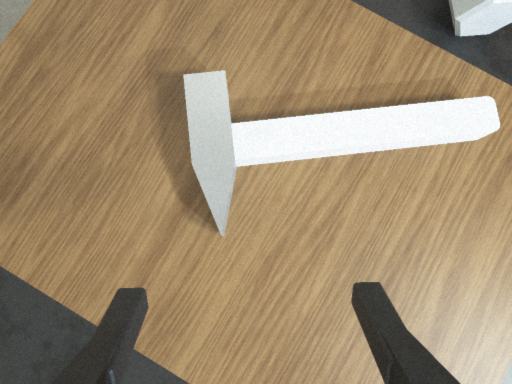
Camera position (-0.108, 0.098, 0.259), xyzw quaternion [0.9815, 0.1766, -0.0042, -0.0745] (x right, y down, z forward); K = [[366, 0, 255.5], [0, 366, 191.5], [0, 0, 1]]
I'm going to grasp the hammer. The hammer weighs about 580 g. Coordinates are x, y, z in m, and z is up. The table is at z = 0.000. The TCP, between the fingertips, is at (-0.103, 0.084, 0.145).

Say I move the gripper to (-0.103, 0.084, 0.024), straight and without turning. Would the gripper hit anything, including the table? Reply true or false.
false

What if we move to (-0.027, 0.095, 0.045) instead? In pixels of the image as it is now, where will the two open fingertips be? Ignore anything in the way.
(326, 302) and (434, 299)

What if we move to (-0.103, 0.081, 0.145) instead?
(143, 308) and (348, 302)

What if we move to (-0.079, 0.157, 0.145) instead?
(298, 109) and (485, 106)

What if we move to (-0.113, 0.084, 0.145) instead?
(116, 286) and (320, 281)

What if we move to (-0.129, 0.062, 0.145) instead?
(35, 339) and (245, 334)

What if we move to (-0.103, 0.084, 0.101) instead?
(176, 283) and (322, 280)

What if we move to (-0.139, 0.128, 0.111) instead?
(129, 153) and (278, 151)
